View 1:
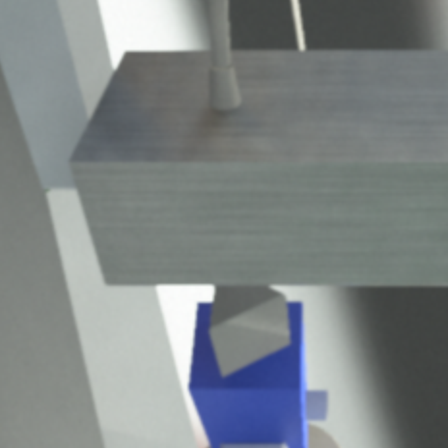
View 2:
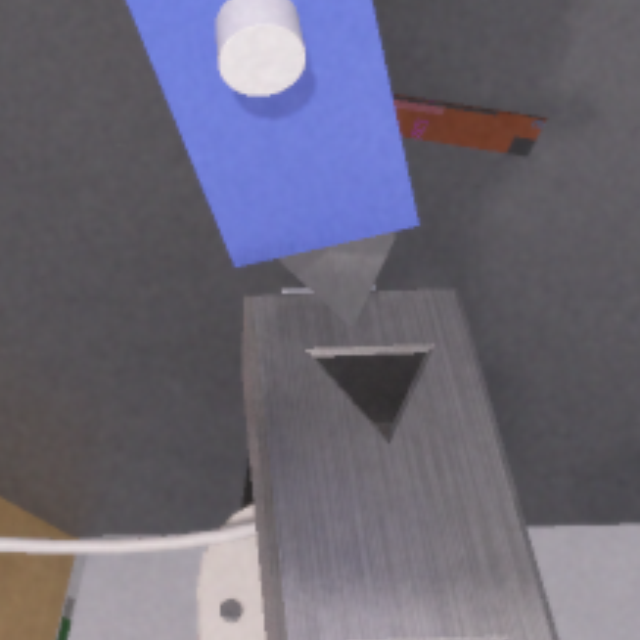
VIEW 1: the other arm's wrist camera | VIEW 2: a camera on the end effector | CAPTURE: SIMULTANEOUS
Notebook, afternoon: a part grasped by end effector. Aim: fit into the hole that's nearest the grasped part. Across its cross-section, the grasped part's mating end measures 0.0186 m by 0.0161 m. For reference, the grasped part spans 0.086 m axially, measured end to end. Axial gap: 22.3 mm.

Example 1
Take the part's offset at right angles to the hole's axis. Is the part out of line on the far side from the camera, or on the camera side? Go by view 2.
On the far side from the camera, 1 mm.

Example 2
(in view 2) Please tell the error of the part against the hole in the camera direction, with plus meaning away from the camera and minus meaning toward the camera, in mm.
+1 mm

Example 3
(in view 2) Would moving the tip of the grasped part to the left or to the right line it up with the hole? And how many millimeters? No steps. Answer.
Right, 8 mm

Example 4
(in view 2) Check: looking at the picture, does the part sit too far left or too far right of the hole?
Too far left

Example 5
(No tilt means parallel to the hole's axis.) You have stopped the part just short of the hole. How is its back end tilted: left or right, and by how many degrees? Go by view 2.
Left, 15.2°
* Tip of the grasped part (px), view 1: (236, 293)
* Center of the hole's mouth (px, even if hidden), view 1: (238, 227)
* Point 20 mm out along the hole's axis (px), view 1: (247, 306)
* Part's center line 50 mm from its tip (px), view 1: (256, 391)
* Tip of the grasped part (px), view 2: (343, 277)
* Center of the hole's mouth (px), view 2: (375, 377)
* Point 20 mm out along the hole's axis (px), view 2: (389, 300)
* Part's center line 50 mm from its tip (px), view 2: (266, 23)
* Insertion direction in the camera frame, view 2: [0.05, 0.70, 0.72]
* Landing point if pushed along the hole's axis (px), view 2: (332, 364)
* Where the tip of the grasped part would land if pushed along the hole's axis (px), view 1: (226, 206)

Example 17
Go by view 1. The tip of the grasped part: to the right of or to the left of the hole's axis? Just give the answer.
Left
